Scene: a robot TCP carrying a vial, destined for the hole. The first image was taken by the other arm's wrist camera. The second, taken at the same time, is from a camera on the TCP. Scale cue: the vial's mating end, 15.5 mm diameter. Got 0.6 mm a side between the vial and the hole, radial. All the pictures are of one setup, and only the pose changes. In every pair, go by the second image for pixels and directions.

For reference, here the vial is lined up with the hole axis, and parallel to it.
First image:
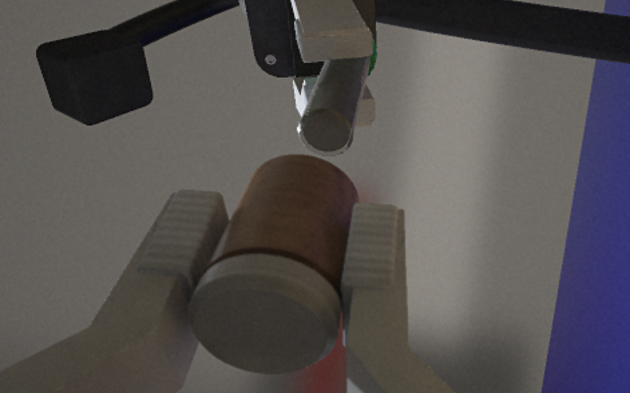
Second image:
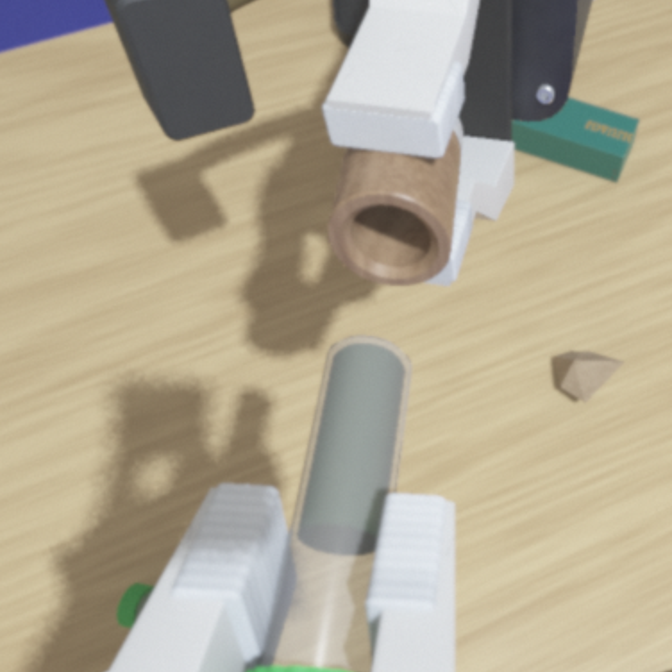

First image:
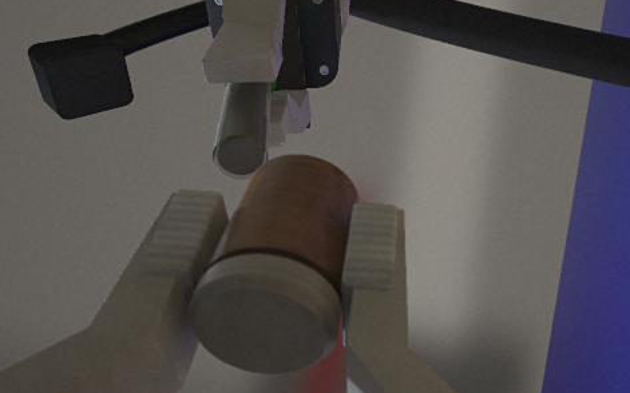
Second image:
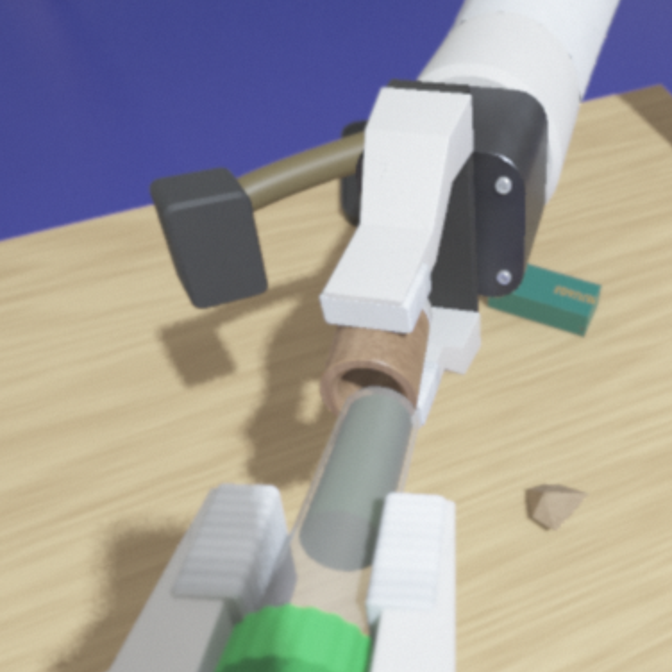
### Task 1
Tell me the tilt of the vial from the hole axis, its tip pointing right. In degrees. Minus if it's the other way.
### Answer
3
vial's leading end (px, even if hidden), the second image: [380, 417]

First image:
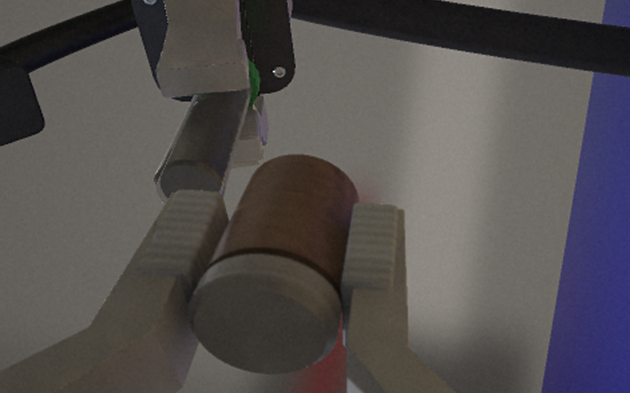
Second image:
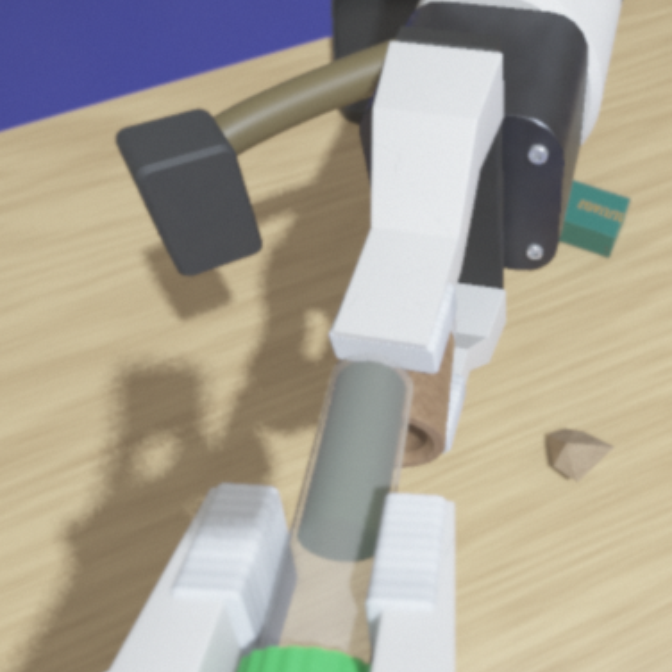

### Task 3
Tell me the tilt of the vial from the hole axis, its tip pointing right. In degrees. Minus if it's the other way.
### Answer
1
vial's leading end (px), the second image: [372, 380]
